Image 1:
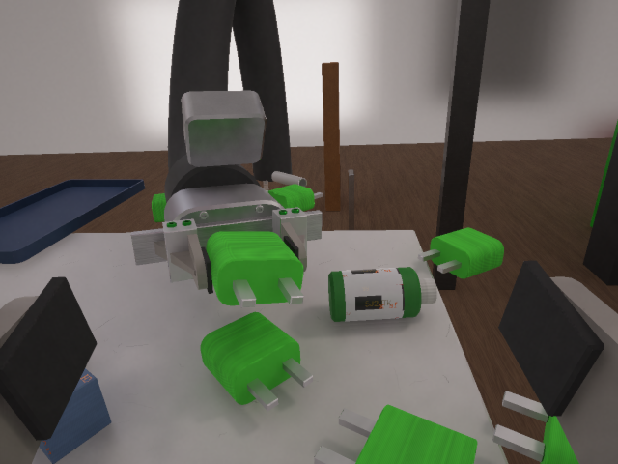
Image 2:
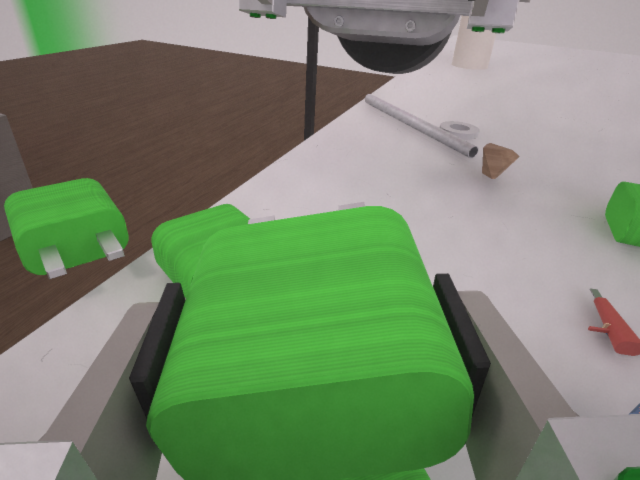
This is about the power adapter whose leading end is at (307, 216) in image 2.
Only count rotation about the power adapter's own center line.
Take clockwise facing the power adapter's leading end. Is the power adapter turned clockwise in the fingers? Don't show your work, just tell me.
Yes
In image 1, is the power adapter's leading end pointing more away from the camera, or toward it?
Toward
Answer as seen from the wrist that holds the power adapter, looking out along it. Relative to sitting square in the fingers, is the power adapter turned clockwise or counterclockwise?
Counterclockwise
